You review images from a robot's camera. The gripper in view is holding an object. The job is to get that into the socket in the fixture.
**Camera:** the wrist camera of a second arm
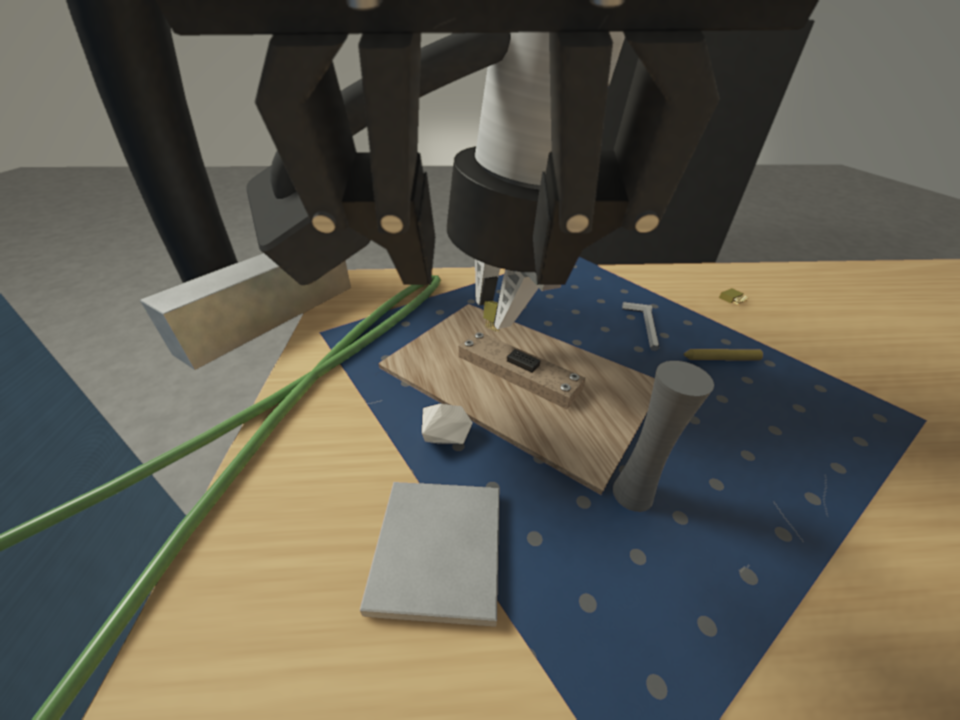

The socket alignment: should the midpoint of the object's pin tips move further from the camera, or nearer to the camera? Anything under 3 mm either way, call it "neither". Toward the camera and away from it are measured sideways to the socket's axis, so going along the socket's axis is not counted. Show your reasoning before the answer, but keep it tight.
Leading end at (491, 329), socket at (523, 357)
Gap along the axis ≈ 11.0 mm
Pushed straight in, it lands at (491, 342)
Its miss has a component of 12.5 px further from the camera
Scale that way ≈ 0.9 px/mm
Offset = 12.5 / 0.9 = 13.9 mm
Answer: Nearer
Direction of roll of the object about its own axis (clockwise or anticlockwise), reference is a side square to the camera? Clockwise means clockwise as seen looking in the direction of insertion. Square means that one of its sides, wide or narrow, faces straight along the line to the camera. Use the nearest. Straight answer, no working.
Anticlockwise
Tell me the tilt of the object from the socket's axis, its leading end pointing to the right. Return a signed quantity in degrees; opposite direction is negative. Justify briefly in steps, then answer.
Leading end at (491, 329)
10 mm back along its center line: (493, 314)
If it were straight, that would be at (492, 316)
The difference has a component of 0.7 px to the right
At about 1.53 px/mm, that's 0.7 / 1.53 = 0.5 mm
Its back end leans asin(0.5 / 10) = 3° that way, so its leading end points to the left
Answer: -3
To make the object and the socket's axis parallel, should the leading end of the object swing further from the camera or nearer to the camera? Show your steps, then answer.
Leading end at (491, 329)
10 mm back along its center line: (493, 314)
If it were straight, that would be at (492, 316)
The difference has a component of 3.0 px further from the camera
At about 0.82 px/mm, that's 3.0 / 0.82 = 3.7 mm
Its back end leans asin(3.7 / 10) = 22° that way, so its leading end points nearer to the camera
Answer: Further
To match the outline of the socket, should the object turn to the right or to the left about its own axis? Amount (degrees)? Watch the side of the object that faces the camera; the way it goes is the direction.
Right, 27°
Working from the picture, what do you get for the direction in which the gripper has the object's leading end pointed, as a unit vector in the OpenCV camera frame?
[-0.10, 0.95, 0.29]
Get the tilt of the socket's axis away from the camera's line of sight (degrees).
52°
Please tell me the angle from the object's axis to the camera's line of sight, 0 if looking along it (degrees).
77°
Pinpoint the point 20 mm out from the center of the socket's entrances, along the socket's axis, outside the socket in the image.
(526, 332)
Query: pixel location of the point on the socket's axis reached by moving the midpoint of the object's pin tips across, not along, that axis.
(525, 343)
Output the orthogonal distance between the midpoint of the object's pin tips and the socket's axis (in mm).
26.0 mm
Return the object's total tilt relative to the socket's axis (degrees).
22°
